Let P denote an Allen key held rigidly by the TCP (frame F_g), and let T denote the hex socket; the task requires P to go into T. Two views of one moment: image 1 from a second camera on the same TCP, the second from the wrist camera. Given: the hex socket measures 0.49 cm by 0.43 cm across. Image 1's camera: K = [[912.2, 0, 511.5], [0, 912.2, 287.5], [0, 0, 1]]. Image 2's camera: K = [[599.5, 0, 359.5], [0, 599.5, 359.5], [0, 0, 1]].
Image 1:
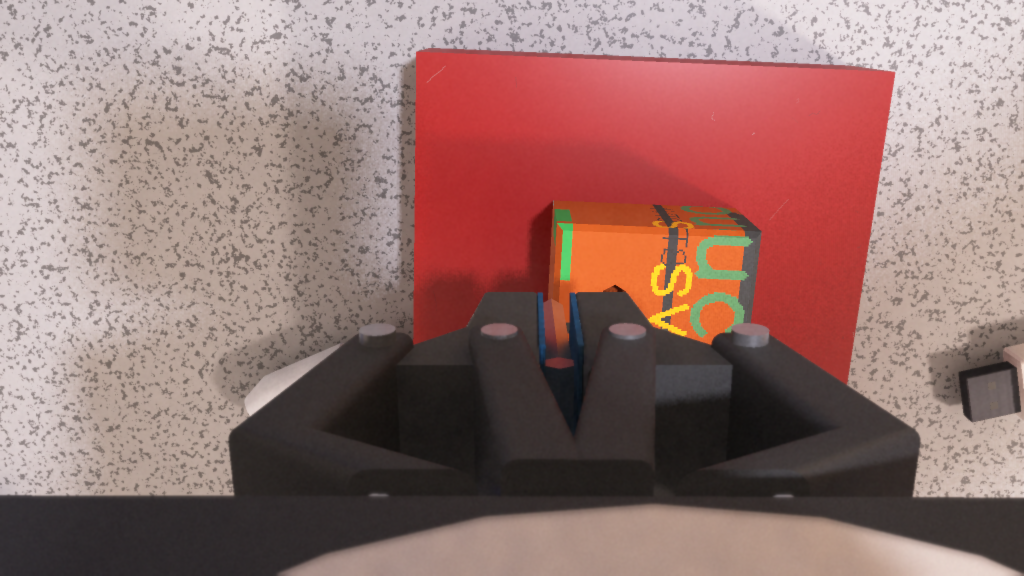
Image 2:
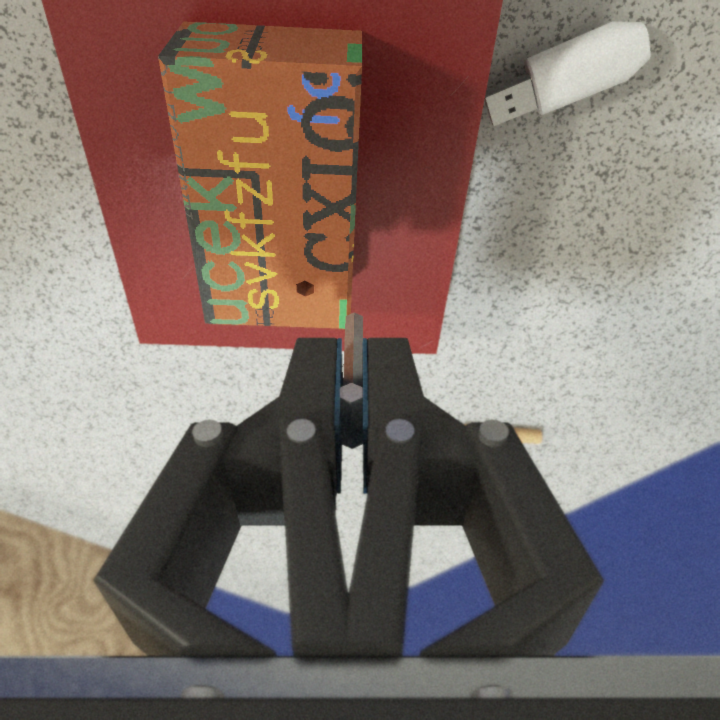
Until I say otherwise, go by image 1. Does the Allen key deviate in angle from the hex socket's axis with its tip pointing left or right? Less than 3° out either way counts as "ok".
ok
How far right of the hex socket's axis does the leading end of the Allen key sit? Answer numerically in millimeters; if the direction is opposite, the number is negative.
-11.6
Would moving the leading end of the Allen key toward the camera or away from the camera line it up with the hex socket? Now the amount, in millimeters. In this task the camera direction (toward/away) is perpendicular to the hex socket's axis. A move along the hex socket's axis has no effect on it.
Away, 3.3 mm
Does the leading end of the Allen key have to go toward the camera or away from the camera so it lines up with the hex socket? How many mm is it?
Away, 3.3 mm
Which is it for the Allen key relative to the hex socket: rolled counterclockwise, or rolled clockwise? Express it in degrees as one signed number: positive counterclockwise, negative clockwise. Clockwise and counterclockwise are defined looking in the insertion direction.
+2.6
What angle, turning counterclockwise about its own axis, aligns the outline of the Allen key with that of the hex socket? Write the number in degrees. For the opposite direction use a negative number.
-2.6
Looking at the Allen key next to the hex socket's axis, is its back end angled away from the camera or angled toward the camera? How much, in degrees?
Toward, 1.0°
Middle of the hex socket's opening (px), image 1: [614, 297]
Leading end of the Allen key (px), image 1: [551, 310]
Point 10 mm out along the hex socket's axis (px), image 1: [619, 314]
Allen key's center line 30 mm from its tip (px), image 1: [558, 371]
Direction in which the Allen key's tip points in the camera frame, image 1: [0.01, -0.26, 0.96]
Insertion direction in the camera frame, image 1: [0.01, -0.28, 0.96]
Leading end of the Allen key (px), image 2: [354, 319]
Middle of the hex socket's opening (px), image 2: [305, 288]
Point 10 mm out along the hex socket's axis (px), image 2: [302, 315]
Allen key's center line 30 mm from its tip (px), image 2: [352, 421]
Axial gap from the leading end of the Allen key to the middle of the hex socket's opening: 10.5 mm
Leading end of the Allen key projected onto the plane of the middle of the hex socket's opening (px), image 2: [354, 291]
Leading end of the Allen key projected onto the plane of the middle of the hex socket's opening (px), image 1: [549, 293]
